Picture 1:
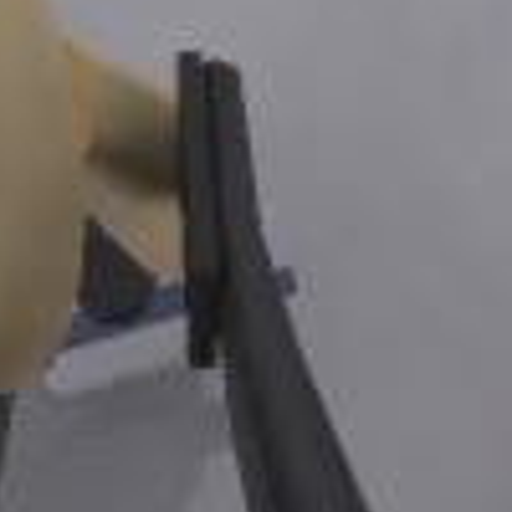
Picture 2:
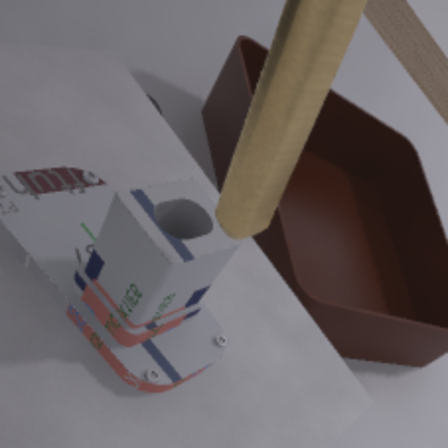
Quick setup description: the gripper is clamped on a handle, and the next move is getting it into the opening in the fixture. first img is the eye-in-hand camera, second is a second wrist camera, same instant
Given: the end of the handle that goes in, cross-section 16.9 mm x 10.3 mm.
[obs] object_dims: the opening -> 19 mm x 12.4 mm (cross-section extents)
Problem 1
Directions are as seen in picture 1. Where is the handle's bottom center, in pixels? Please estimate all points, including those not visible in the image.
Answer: x=224, y=215

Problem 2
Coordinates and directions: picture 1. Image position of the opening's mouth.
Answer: x=109, y=246

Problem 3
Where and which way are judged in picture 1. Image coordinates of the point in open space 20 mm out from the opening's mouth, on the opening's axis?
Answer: x=111, y=229

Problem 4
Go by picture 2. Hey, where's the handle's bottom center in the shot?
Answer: x=238, y=230

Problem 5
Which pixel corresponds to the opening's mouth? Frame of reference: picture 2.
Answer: x=184, y=218

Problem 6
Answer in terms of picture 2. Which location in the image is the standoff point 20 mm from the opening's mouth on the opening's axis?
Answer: x=212, y=169

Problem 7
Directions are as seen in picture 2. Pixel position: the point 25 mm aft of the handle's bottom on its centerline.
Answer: x=270, y=147

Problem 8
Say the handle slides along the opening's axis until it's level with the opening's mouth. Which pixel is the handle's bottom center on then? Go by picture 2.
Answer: x=214, y=263

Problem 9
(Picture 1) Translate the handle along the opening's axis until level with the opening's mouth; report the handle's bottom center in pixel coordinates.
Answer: x=214, y=229

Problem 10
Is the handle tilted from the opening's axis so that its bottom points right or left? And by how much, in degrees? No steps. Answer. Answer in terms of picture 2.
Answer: 10° right

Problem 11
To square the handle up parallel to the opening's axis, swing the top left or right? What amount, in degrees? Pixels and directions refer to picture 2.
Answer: 10° right

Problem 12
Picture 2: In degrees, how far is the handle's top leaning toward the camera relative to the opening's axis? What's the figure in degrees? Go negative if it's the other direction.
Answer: -5

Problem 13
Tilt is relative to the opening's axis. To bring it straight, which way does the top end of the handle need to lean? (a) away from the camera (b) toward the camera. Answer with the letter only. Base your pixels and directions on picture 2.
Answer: b

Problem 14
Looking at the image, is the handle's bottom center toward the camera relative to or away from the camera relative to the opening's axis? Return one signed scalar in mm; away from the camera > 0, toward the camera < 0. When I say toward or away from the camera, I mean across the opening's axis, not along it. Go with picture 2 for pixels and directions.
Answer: -8

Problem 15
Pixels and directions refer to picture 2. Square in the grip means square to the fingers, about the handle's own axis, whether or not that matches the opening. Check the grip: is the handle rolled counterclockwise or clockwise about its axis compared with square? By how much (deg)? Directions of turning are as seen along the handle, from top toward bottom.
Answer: 14° counterclockwise

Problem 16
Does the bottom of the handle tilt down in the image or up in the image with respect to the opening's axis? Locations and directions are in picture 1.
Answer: Up

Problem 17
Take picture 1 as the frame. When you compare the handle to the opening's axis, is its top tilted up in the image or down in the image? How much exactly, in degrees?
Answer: 3° down

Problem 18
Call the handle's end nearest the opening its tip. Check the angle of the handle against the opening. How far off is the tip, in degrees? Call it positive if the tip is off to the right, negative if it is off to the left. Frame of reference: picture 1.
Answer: +11°

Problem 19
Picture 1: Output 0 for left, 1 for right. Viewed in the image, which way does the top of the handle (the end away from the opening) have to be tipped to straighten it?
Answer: 1
